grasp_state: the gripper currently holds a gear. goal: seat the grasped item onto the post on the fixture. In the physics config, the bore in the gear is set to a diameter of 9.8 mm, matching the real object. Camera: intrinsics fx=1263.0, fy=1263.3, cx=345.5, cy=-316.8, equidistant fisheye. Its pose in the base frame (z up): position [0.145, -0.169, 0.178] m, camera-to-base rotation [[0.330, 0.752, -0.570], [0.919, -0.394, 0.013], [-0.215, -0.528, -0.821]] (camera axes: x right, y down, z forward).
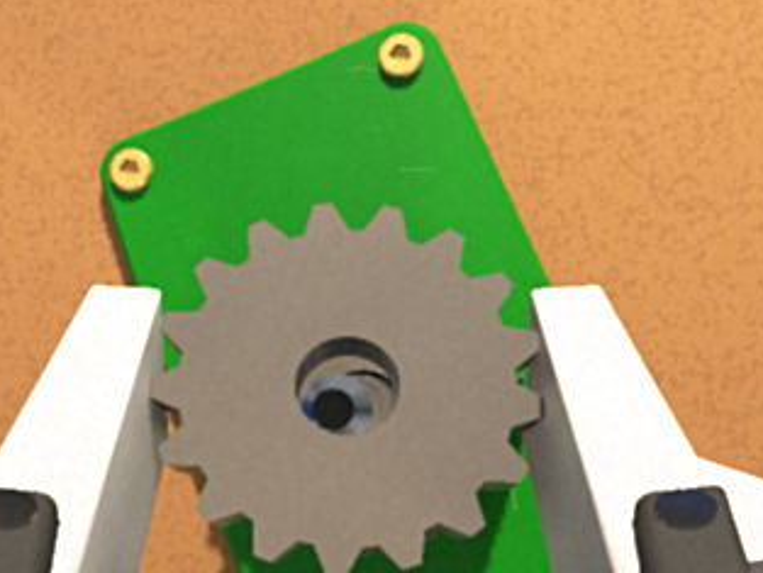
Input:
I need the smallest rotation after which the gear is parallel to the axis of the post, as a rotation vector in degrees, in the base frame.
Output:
[14, 3, 0]

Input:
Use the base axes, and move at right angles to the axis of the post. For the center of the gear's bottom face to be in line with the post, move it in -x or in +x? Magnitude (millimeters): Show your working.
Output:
Move right ≈ -3.3 mm, along [0.34, 0.94, 0.00]
Move down in the image ≈ 0.9 mm, along [0.94, -0.34, 0.00]
x: -3.3 × 0.34 + 0.9 × 0.94 = -0.3 mm
Final answer: 0.3 mm -x

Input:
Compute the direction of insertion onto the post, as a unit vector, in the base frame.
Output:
[0.00, 0.00, -1.00]

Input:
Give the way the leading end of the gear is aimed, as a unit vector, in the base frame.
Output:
[0.05, -0.24, -0.97]

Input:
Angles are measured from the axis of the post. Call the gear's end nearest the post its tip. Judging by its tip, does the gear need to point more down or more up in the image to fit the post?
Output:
up

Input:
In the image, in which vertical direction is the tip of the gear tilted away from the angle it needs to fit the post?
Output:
Down

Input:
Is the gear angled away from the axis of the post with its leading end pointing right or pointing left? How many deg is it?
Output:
12° left

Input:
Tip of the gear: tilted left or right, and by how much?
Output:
Left by 12°
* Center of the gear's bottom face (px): (347, 401)
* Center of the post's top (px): (333, 409)
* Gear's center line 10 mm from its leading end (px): (347, 387)
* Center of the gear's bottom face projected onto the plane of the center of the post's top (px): (363, 401)
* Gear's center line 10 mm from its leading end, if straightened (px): (324, 400)
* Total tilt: 14°
